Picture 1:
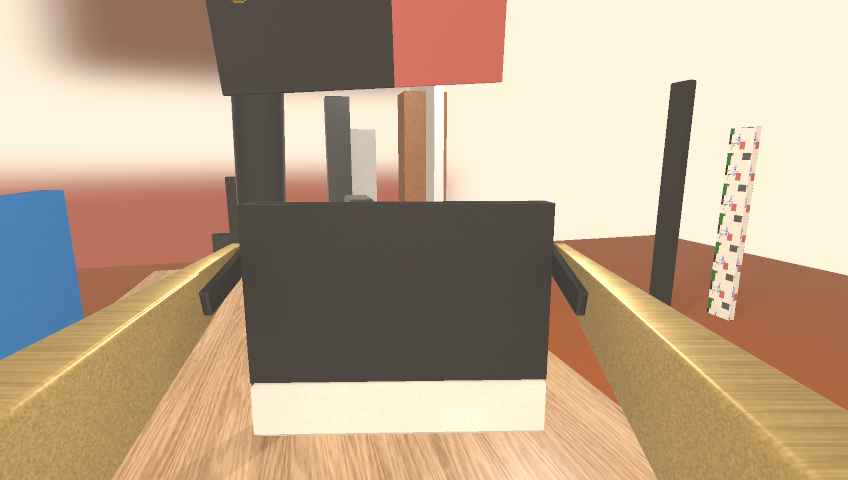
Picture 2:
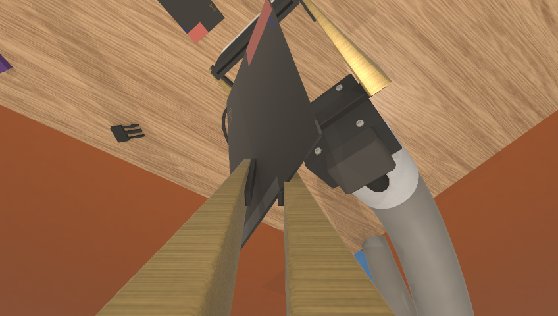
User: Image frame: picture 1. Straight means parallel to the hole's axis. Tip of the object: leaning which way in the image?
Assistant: Right
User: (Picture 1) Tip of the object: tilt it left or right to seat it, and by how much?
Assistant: Left by 1.5°
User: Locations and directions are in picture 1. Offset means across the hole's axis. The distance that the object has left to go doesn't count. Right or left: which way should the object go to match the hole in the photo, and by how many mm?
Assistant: Right, 2.8 mm
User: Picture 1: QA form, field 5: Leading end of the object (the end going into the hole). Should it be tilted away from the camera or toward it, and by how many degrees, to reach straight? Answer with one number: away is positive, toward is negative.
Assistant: -13.2°
